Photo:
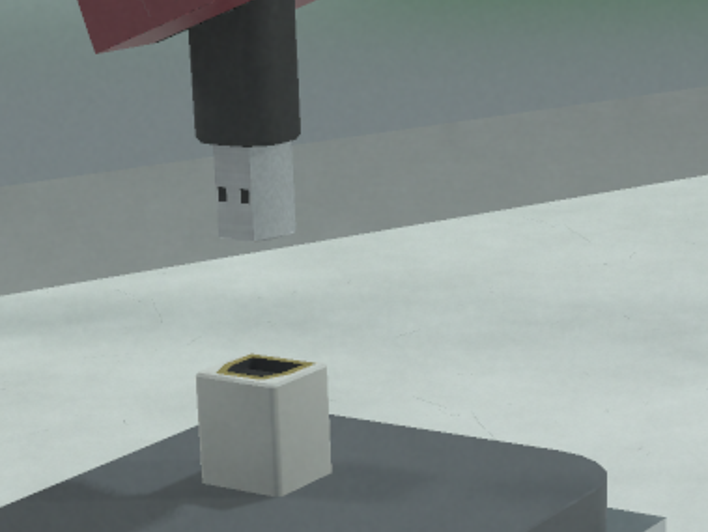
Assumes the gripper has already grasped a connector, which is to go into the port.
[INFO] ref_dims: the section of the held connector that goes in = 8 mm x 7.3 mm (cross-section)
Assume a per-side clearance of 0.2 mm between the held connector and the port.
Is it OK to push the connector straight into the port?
Yes. It's lined up and straight, so slide it straight in.
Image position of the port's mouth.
[261, 367]
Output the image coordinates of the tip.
[253, 235]
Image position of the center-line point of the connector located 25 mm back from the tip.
[242, 31]
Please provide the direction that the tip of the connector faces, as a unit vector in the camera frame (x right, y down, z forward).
[0.04, 0.92, 0.38]
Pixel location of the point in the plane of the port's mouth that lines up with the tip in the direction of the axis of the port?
[261, 367]
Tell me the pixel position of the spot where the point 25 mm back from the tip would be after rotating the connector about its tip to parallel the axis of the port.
[242, 31]
